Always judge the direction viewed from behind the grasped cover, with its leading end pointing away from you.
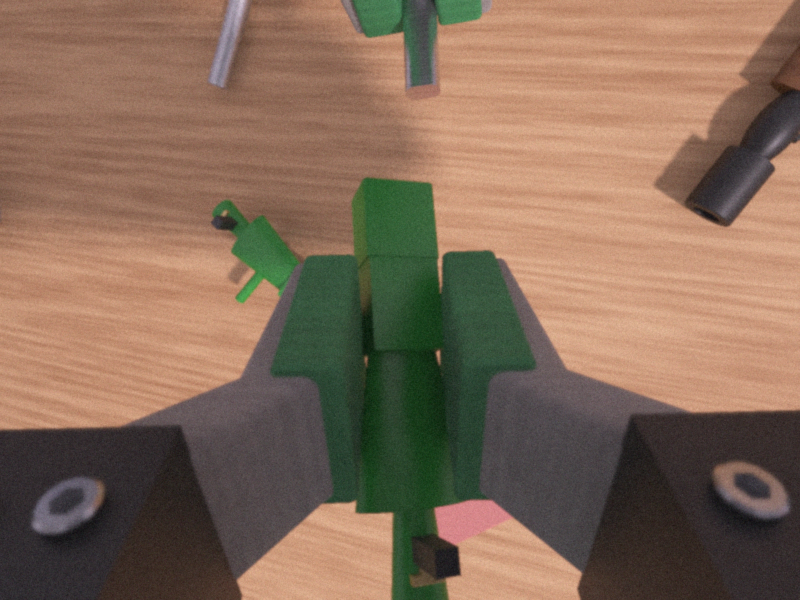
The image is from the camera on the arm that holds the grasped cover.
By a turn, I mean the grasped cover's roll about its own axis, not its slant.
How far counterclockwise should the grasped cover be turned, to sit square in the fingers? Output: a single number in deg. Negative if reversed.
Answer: 18
